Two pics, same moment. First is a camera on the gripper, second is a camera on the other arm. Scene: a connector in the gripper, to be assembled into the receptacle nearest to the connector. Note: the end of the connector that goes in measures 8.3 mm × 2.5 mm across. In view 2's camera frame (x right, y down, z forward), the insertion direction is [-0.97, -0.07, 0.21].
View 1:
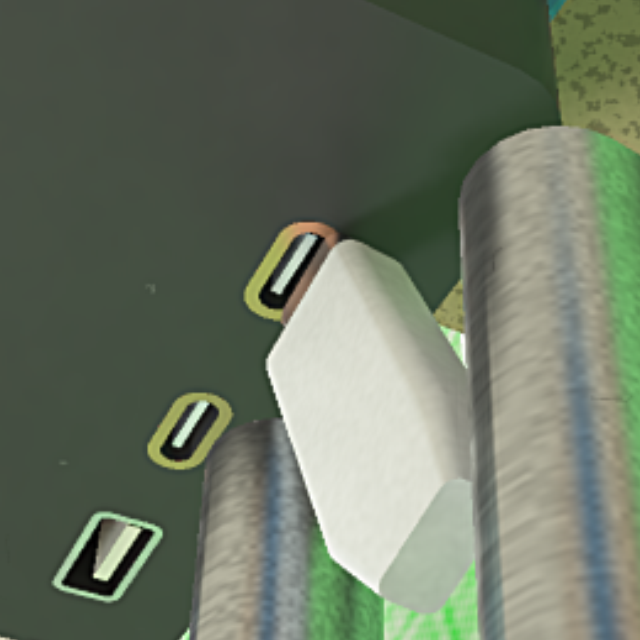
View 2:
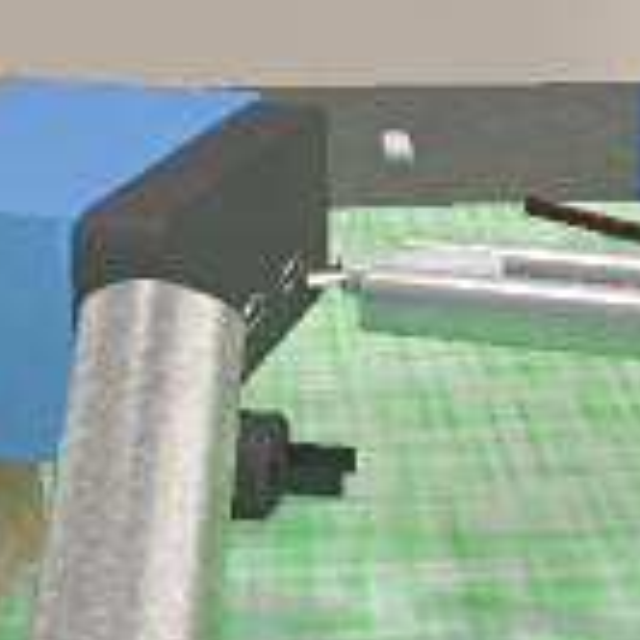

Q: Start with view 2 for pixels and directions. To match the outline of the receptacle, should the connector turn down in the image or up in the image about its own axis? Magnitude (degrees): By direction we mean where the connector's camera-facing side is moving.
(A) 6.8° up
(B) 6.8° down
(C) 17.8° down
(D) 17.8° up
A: B

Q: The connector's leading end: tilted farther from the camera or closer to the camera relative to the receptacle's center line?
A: closer

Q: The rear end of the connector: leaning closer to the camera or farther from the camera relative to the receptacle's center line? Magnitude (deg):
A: farther, 25.0°

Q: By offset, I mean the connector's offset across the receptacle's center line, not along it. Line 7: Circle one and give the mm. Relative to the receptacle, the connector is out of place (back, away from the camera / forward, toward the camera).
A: Back, away from the camera, 2.0 mm

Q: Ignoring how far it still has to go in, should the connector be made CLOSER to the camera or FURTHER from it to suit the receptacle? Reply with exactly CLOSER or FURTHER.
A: CLOSER

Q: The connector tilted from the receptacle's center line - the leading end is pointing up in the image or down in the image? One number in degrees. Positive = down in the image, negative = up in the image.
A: +8.9

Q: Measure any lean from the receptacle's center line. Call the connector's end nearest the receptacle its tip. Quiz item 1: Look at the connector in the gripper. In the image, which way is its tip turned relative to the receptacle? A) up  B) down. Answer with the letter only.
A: B

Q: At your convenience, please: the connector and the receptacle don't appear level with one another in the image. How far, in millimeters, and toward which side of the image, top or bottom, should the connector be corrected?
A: Toward the top, 0.6 mm

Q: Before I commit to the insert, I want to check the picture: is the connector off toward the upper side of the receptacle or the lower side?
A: It's off toward the lower side in the picture.

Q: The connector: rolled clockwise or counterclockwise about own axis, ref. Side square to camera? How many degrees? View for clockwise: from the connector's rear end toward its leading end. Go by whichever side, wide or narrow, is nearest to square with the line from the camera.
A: Unclear from this view: somewhere between 22.0° clockwise and 29.0° counterclockwise. I'd look again from closer, or from another side.
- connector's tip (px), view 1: [317, 281]
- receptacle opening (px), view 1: [293, 271]
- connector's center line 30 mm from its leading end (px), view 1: [408, 476]
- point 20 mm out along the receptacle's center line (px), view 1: [281, 488]
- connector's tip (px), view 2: [303, 277]
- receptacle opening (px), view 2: [291, 273]
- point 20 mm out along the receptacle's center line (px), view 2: [395, 282]
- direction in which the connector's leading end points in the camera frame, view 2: [-0.97, 0.04, -0.23]
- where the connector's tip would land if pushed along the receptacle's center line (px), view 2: [294, 276]
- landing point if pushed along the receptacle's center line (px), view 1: [318, 263]

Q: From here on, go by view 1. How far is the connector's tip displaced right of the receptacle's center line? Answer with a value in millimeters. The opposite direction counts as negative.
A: +1.8

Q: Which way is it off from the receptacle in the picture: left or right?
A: Right
